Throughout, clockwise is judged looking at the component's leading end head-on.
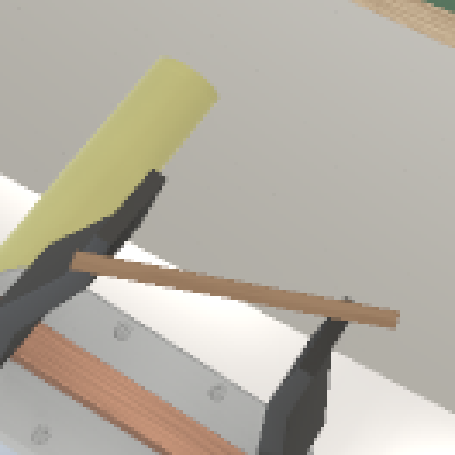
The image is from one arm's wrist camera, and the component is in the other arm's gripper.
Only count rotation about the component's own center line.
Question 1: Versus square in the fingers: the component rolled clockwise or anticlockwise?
anticlockwise
